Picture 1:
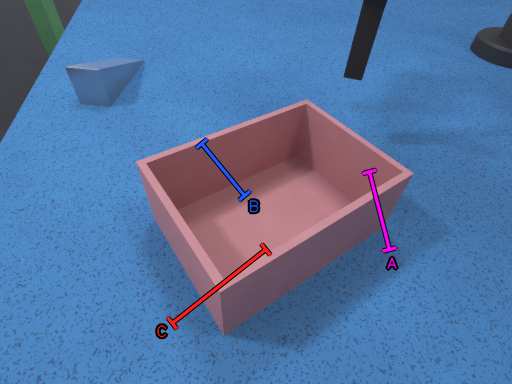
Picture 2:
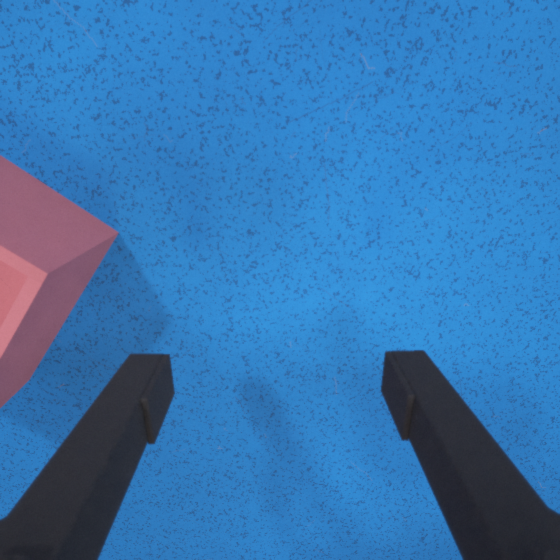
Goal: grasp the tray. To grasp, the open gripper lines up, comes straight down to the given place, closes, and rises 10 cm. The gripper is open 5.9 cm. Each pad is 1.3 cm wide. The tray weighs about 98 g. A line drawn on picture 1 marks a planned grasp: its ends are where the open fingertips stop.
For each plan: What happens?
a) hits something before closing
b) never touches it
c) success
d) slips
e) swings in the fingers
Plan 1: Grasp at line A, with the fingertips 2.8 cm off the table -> a
